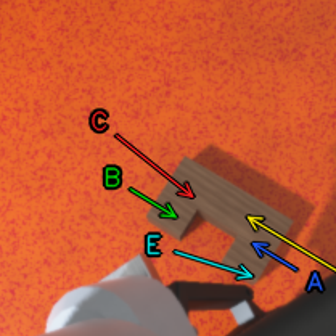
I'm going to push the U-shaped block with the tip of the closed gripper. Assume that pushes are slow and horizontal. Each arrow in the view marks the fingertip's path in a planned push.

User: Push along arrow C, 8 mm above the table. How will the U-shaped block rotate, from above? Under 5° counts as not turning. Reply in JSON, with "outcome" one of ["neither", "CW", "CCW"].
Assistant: {"outcome": "neither"}
